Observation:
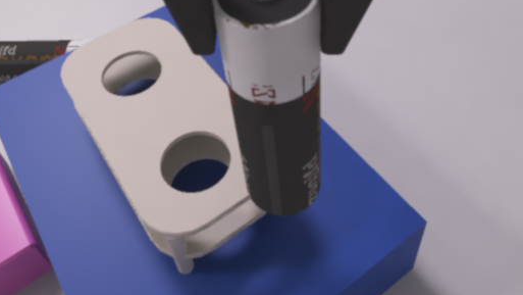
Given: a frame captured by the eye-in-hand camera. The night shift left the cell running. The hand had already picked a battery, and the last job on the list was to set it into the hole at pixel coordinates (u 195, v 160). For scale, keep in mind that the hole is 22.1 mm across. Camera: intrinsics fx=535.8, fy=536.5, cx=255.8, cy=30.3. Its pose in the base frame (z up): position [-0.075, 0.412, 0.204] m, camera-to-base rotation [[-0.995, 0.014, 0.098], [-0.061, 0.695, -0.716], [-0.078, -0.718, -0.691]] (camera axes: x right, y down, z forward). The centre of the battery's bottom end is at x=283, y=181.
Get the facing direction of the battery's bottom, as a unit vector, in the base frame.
[-0.01, 0.00, -1.00]
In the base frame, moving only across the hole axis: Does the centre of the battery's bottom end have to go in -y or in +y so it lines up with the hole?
-y
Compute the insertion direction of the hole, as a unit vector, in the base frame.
[0.00, 0.00, -1.00]
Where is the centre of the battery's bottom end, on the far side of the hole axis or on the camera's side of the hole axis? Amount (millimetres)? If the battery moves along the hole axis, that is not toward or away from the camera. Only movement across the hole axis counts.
camera's side, 17.1 mm
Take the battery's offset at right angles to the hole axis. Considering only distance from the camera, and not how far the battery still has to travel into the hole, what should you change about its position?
Move it farther from the camera
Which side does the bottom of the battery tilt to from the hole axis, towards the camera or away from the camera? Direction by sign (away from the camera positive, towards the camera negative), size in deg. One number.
0
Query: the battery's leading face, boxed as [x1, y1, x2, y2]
[246, 149, 320, 216]
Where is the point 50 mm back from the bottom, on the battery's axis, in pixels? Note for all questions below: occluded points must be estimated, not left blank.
x=271, y=60
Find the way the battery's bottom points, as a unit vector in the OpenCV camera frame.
[0.08, 0.72, 0.69]
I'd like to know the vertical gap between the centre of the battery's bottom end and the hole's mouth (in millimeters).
6.4 mm
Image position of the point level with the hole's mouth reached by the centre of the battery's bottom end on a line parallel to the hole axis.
x=284, y=192
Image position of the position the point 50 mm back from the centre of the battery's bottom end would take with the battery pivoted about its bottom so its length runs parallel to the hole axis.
x=273, y=60
